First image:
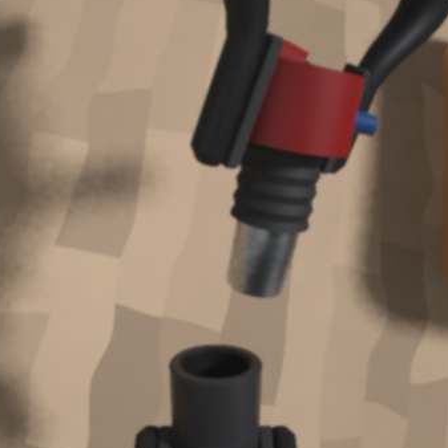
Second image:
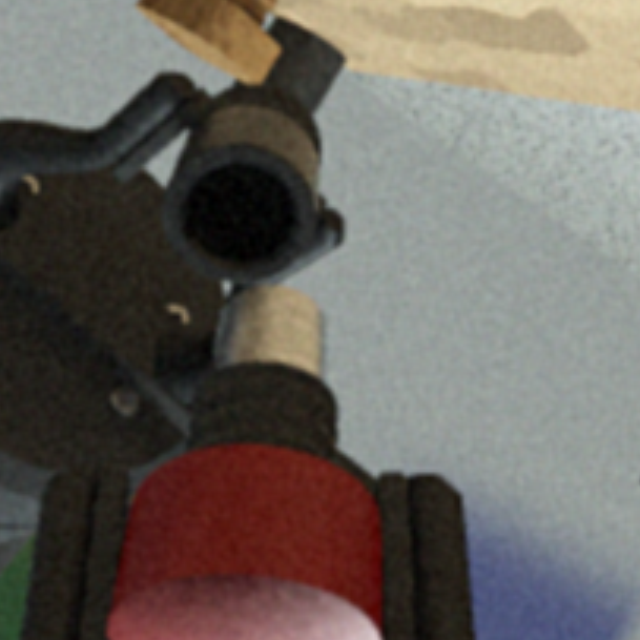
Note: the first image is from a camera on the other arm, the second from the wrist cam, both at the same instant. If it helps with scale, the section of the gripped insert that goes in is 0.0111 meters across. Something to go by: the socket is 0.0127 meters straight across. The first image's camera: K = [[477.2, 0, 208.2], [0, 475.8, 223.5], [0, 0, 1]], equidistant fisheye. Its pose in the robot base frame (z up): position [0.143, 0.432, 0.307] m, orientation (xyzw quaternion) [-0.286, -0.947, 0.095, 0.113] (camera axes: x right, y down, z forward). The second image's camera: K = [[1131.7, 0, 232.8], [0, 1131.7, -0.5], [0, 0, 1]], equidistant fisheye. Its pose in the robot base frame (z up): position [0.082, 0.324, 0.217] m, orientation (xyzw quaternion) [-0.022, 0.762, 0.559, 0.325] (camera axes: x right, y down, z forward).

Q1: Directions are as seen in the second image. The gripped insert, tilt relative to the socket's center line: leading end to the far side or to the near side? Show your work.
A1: If it were straight, the gripped insert would be seen about 29° from end-on
It's seen about 42° from end-on
Its rear end leans 42 - 29 = 13° to the far side, so its leading end points to the near side
Final answer: Near side
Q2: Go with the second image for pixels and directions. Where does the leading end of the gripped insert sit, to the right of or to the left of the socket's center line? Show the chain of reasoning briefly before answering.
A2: Leading end at [273, 323], socket at [238, 216]
Gap along the axis ≈ 15.7 mm
Pushed straight in, it lands at [282, 258]
Its miss has a component of 50.6 px right
Scale that way ≈ 8.71 px/mm
Offset = 50.6 / 8.71 = 5.8 mm
Final answer: Right
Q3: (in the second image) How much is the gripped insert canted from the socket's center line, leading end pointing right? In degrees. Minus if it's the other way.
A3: -3
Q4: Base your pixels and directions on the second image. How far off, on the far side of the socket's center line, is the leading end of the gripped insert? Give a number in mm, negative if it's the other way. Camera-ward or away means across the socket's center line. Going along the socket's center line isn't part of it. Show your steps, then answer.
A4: The second image: leading end at [273, 323], socket at [238, 216]
The first image: leading end at [255, 284], socket at [215, 361]
Let g be the gap along the axis, d the offset away from the second image's camera, and s the offset to the right in the second image
s ≈ 5.8 mm
In the second image it looks 10.0 mm out along the axis: 0.41 g + 0.91 d - 0.05 s = 10.0
In the first image it looks 14.0 mm out along the axis: 0.9 g - 0.36 d + 0.24 s = 14.0
Solving: g = 15.7 mm, d = 4.2 mm
Final answer: +4.2
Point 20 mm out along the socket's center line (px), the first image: [215, 260]
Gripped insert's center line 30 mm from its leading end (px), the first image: [289, 119]
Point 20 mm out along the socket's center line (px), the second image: [219, 297]
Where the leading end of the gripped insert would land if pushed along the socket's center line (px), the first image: [253, 362]
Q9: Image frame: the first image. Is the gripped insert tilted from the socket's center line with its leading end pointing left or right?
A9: Left
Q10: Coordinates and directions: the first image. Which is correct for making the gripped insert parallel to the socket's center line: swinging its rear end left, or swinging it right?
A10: Left
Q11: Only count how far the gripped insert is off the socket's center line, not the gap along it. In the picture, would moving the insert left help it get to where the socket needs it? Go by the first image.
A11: Yes
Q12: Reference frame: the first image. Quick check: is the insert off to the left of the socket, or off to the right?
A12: It's off to the right.
